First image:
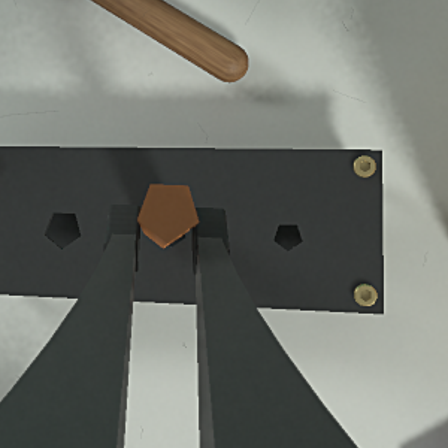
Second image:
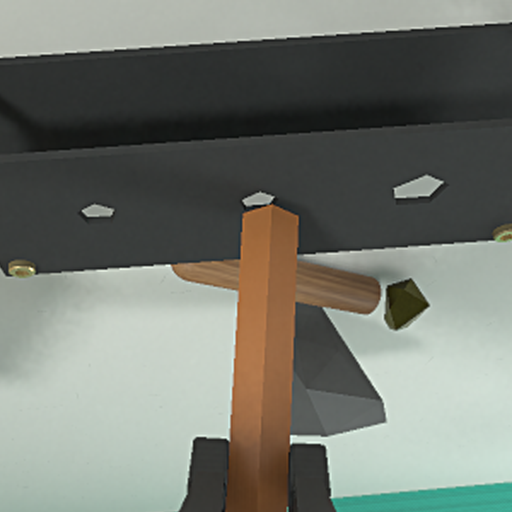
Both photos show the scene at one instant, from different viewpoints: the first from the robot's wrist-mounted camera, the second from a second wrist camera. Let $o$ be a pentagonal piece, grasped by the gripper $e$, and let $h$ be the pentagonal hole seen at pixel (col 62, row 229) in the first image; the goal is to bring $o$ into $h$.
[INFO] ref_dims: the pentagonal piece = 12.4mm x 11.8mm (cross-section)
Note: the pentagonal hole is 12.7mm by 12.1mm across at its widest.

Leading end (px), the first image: (163, 227)
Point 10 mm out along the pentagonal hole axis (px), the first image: (54, 227)
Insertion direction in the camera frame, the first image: [0.17, 0.14, 0.98]
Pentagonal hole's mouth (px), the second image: (419, 191)
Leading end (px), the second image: (270, 219)
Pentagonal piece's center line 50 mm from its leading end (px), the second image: (259, 434)
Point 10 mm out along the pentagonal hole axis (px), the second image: (425, 231)
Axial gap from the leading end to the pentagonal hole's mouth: 3.6 mm
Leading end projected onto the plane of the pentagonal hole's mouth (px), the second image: (268, 205)
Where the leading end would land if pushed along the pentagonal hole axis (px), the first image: (165, 228)

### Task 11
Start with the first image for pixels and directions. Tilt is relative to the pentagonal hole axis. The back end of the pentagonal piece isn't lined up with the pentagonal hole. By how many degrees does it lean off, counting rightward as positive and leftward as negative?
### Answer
+8.0°
